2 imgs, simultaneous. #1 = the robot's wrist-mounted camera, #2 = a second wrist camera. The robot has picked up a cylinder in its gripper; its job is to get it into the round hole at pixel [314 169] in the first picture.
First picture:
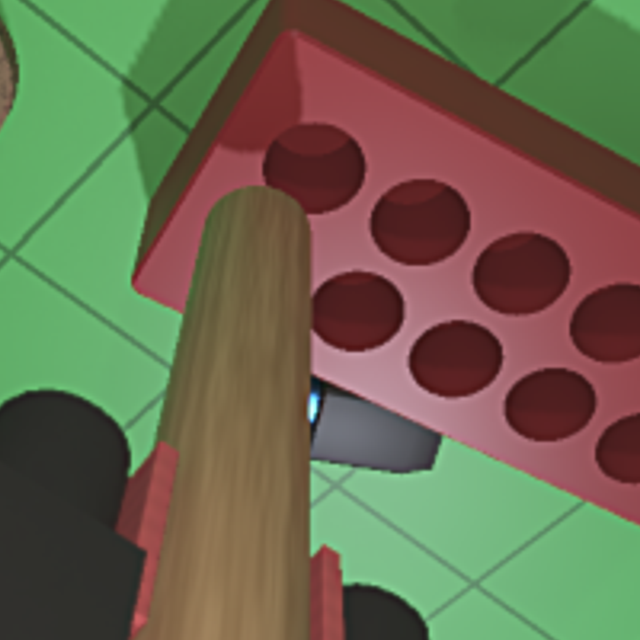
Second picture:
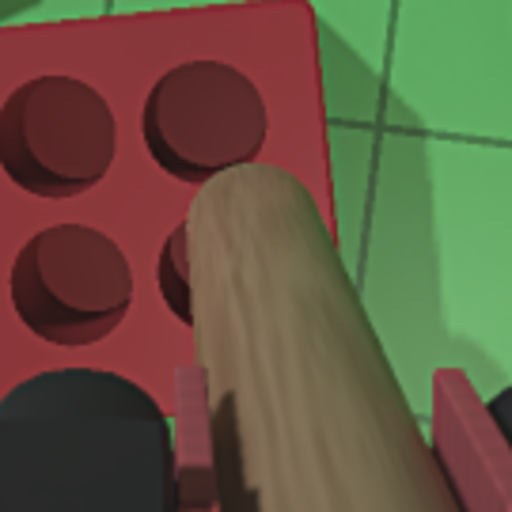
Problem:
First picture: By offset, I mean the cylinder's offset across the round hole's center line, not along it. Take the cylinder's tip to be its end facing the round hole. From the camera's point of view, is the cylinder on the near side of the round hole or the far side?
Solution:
The far side.
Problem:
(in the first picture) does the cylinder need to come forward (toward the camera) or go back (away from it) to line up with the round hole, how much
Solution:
forward, 4.2 mm
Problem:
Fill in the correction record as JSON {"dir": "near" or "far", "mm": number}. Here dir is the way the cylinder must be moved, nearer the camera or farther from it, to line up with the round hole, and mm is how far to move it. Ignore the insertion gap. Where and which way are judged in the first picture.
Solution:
{"dir": "near", "mm": 4.2}
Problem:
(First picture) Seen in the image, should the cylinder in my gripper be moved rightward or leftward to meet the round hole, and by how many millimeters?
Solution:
Rightward, 8.7 mm
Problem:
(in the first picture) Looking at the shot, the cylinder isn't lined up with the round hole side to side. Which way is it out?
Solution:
Left
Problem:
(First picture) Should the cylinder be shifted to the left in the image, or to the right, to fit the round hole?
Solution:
It should be shifted to the right.
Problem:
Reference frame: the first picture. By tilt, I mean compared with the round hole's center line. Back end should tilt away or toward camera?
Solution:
away
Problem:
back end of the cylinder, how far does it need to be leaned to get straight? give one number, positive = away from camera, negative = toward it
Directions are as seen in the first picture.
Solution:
+7°
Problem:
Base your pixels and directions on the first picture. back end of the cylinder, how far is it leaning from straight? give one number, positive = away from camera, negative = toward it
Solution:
-7°
